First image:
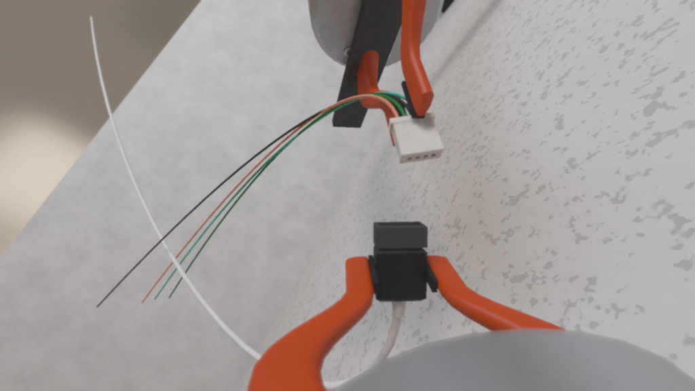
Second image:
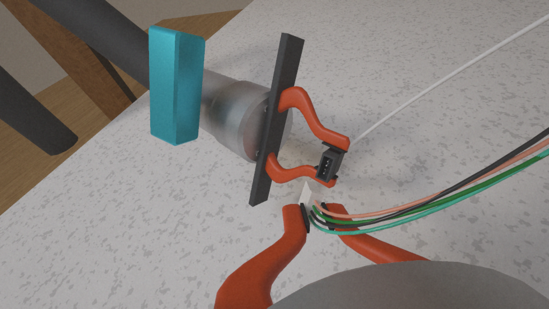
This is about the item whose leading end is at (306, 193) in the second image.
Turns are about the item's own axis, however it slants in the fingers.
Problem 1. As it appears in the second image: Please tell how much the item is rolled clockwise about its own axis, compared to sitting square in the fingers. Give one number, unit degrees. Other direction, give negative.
+16
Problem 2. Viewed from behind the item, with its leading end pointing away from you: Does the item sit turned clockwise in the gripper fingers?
Yes
